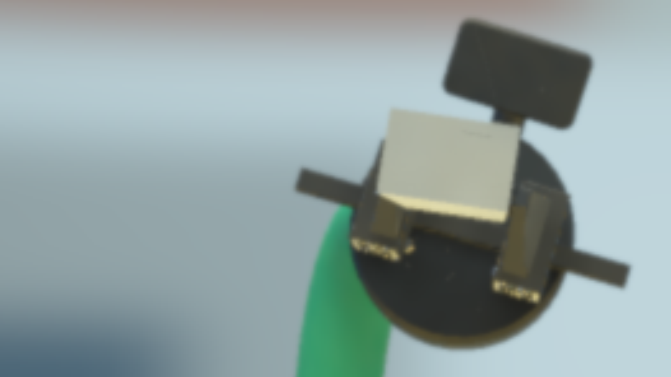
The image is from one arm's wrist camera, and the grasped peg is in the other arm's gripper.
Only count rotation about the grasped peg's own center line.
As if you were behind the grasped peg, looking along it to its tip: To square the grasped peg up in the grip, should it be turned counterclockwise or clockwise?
Counterclockwise
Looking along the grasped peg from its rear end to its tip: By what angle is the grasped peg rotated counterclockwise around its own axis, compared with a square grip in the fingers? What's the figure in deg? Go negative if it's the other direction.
-8
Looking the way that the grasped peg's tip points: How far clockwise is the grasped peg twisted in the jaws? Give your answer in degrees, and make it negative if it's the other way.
+8
